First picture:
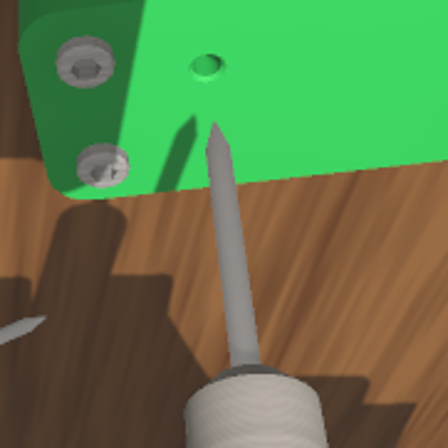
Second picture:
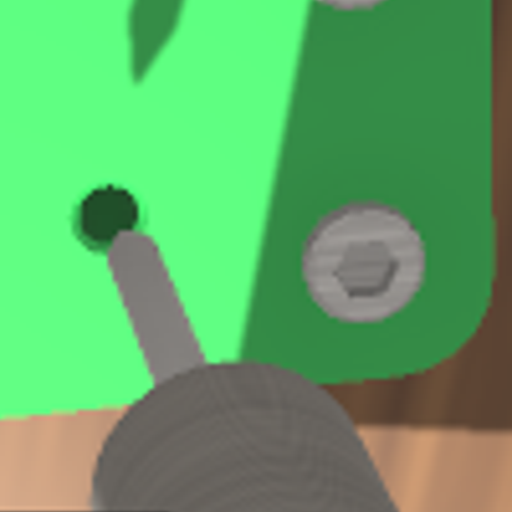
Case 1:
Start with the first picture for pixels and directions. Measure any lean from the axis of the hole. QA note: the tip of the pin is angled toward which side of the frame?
Right

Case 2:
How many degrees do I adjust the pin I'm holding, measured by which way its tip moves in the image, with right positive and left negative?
-2°

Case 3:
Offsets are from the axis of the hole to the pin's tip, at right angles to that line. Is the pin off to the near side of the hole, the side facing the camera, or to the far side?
far
